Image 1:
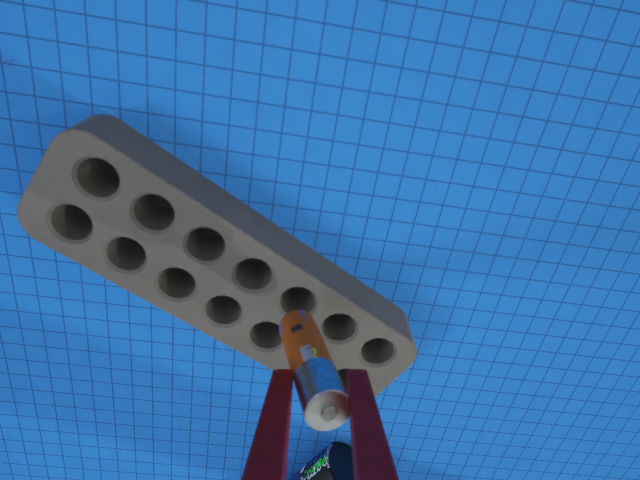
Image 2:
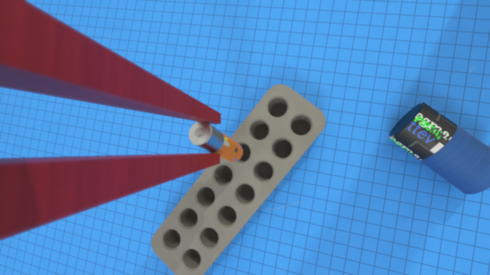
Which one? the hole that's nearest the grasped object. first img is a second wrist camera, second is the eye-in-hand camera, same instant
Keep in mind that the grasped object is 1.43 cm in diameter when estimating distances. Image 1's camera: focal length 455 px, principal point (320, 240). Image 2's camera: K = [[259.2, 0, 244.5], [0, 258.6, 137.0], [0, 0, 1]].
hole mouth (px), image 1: (297, 303)
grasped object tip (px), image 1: (296, 325)
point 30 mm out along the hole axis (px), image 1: (296, 351)
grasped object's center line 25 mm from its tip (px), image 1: (310, 362)
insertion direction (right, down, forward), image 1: [-0.03, -0.47, 0.88]
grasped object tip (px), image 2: (233, 152)
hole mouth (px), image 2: (240, 152)
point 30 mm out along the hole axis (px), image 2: (230, 152)
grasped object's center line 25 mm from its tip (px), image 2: (219, 143)
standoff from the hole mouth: 16.6 mm
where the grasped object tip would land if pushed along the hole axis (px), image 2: (239, 152)
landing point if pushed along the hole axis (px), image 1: (297, 300)
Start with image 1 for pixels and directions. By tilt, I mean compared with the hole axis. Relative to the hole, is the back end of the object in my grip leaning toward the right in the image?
Yes
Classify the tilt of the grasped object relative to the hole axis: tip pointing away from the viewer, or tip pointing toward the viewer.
away
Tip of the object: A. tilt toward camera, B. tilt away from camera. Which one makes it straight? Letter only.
A
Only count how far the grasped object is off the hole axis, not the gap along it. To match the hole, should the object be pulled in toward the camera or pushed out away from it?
Pushed out
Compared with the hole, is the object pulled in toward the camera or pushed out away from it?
Pulled in
